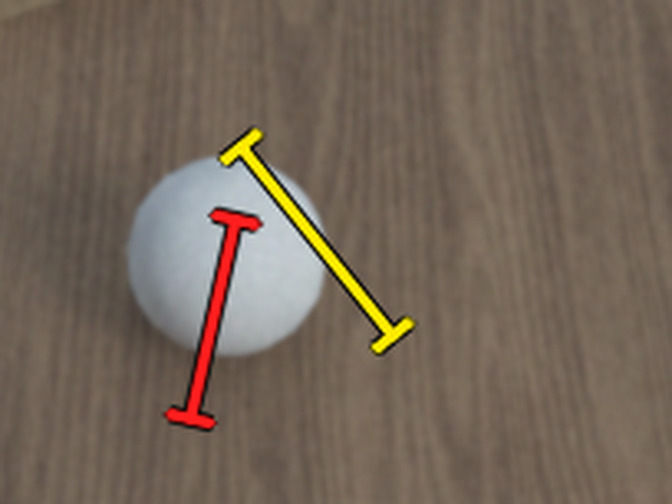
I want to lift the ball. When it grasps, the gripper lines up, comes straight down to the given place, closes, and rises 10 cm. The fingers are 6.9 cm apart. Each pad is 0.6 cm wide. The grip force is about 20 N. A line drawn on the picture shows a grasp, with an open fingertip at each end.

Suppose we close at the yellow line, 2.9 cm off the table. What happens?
It slips out as the fingers close.
